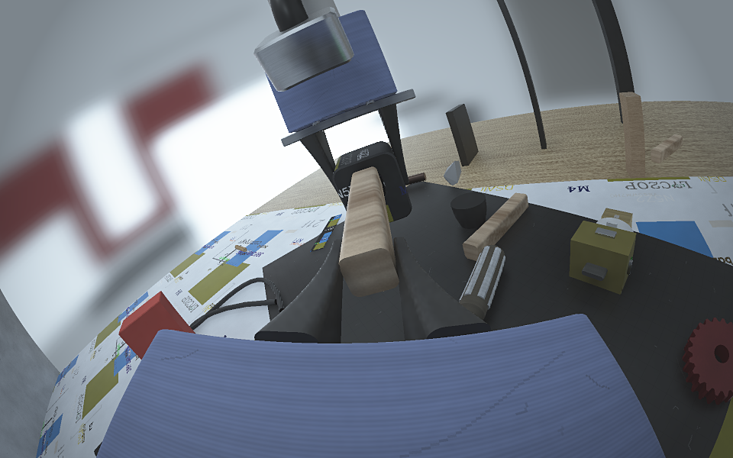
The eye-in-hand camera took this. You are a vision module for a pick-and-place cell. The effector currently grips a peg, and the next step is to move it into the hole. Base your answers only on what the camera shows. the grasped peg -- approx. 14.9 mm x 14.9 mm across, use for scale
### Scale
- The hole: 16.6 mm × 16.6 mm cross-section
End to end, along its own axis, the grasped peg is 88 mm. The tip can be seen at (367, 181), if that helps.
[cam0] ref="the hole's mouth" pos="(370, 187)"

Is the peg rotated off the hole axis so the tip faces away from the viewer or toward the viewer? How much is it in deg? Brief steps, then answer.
If it were straight, the peg would be seen about 20° from end-on
It's seen about 17° from end-on
Its back end leans 20 - 17 = 3° toward the viewer, so its tip points away from the viewer
Answer: away, 3°
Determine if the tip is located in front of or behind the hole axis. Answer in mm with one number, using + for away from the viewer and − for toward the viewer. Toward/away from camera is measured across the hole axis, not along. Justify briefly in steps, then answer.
Tip at (367, 181), hole at (370, 187)
Gap along the axis ≈ 6.9 mm
Pushed straight in, it lands at (367, 177)
Its miss has a component of 10.6 px toward the viewer
Scale that way ≈ 1.56 px/mm
Offset = 10.6 / 1.56 = 6.8 mm
Answer: -6.8
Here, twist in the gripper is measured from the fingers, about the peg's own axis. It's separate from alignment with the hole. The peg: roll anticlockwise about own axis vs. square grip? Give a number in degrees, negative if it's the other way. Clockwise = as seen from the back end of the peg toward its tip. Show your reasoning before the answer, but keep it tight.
Across its tip, its midline runs from (355, 185) to (379, 177)
Square in the fingers, that would run from (354, 181) to (380, 181)
So it's rolled about 17° anticlockwise
Answer: 17
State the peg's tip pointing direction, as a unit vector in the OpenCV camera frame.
[-0.01, -0.46, 0.89]
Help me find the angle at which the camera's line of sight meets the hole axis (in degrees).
21°
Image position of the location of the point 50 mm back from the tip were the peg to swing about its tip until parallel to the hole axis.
(369, 222)
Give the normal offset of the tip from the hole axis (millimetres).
7.1 mm
